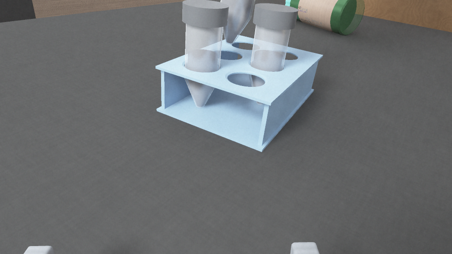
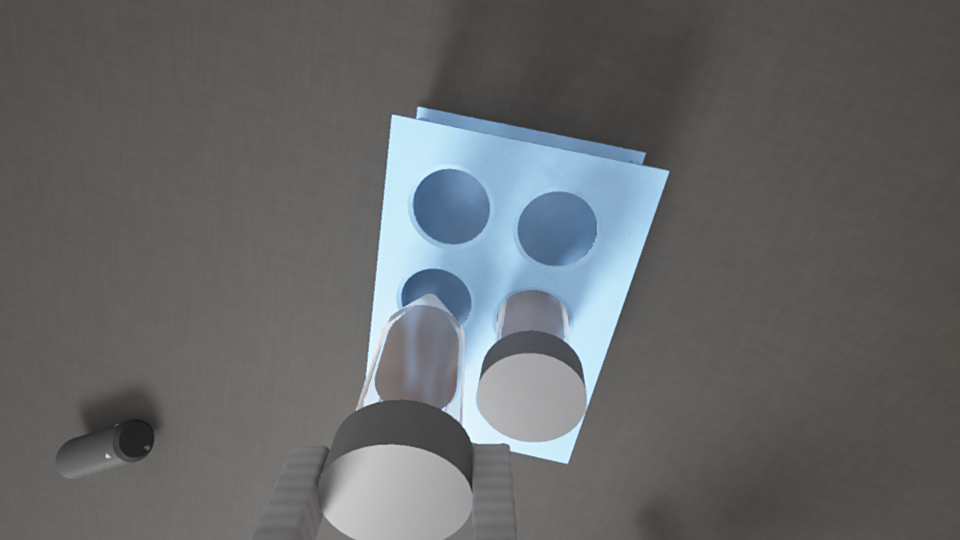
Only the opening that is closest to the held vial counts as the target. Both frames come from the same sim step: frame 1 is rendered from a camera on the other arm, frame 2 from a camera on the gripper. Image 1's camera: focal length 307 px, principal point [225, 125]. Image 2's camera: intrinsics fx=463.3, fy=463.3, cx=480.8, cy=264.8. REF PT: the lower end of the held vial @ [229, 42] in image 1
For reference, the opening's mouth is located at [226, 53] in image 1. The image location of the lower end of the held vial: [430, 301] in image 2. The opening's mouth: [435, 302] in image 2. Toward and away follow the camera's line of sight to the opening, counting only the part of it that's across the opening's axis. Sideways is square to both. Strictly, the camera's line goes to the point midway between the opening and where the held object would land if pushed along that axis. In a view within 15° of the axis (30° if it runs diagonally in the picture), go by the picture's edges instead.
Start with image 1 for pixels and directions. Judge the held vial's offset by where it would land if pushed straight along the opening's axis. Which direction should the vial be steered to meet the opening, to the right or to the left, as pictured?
It should be steered to the left.

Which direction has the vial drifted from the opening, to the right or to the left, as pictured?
It has drifted to the right.

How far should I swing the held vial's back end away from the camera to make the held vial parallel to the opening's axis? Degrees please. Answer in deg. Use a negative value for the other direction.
6

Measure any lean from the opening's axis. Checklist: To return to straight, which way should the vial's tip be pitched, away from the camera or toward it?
The tip should be pitched 6° toward the camera.

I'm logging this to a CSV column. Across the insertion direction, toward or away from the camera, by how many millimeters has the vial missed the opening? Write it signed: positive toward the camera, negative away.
-4.4

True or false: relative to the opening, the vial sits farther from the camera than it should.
True

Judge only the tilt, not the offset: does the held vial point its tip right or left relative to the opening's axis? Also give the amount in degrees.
left, 6°

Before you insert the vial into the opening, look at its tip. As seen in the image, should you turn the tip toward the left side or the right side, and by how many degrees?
The right side, 6 degrees
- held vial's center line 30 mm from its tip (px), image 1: [236, 6]
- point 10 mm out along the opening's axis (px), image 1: [227, 42]
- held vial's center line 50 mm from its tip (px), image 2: [412, 402]
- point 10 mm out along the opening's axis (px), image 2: [429, 315]
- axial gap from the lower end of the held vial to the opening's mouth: 8.3 mm
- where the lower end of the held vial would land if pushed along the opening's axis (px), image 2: [434, 291]
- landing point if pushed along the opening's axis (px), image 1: [228, 52]
